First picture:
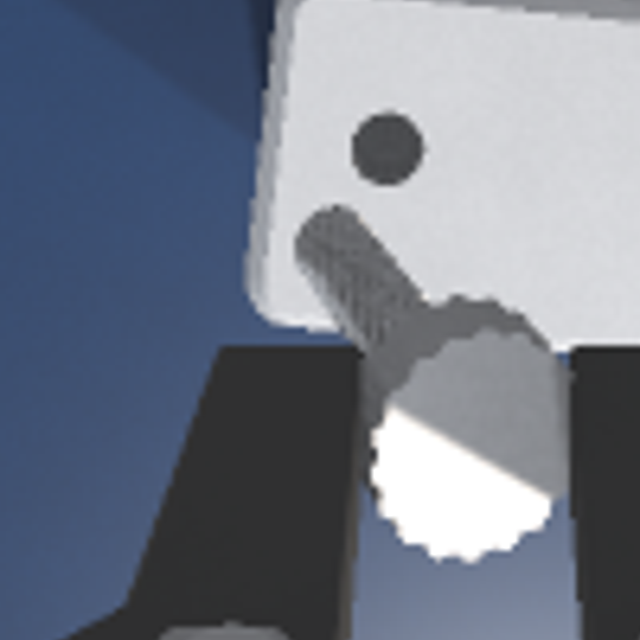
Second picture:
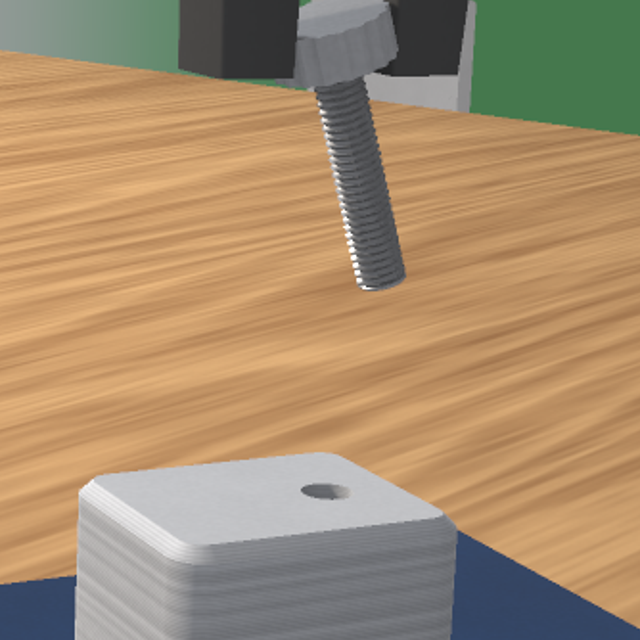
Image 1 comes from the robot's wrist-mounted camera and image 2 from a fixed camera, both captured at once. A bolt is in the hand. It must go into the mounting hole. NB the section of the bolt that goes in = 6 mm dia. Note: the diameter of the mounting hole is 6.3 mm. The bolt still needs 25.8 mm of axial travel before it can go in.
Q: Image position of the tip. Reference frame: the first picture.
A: (330, 243)
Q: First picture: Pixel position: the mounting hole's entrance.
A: (387, 149)
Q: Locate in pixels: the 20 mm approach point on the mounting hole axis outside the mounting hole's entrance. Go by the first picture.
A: (386, 247)
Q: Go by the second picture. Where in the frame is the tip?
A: (381, 280)
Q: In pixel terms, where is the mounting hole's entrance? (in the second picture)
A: (327, 491)
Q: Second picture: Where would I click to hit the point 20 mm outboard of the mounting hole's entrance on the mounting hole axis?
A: (335, 327)
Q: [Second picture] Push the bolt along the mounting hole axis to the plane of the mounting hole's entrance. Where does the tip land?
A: (370, 493)
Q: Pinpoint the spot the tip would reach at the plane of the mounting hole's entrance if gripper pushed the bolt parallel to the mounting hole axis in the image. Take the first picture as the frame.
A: (337, 117)
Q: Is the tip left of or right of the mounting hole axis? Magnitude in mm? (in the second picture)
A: right, 5 mm
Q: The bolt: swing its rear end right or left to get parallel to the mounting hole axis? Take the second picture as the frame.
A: right
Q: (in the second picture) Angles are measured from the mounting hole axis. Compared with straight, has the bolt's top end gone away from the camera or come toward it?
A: Toward
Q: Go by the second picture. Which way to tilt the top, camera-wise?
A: Away from the camera.
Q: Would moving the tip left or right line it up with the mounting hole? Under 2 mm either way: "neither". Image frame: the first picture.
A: right
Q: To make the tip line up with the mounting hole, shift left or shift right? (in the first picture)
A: right
